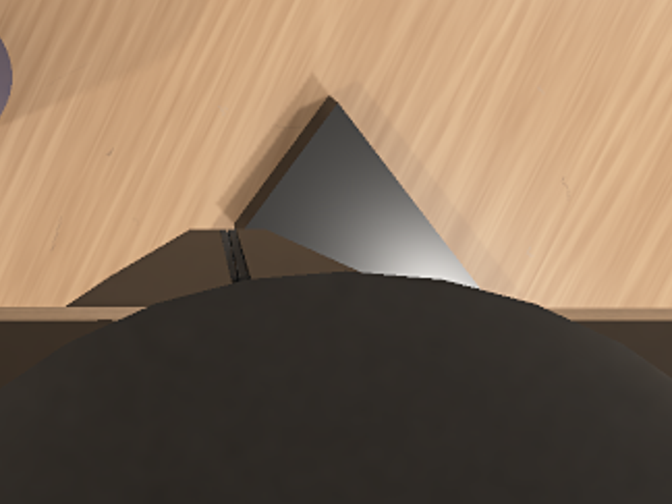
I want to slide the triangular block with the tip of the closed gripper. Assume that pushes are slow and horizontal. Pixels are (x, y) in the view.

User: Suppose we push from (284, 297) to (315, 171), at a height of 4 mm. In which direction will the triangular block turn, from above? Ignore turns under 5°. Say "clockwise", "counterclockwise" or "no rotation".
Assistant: clockwise
